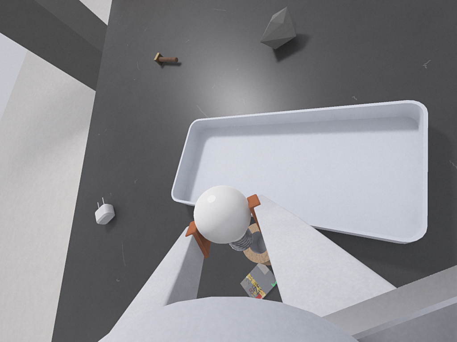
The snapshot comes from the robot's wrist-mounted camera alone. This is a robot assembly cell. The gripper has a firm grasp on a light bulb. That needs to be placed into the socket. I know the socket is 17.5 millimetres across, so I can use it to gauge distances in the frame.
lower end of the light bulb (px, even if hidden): [241, 239]
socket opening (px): [258, 242]
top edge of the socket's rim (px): [259, 231]
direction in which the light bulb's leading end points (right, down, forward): [0.34, 0.62, 0.70]
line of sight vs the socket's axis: 22.8°
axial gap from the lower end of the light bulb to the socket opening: 30.0 mm
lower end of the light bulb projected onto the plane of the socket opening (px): [258, 242]
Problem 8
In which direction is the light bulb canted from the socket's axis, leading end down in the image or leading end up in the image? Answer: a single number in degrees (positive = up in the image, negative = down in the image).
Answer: -20.2
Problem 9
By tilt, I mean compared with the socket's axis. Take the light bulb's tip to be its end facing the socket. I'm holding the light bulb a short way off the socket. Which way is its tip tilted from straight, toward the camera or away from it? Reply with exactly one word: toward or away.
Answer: away
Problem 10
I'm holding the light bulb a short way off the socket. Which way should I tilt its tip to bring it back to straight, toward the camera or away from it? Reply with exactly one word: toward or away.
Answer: toward
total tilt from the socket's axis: 20.9°
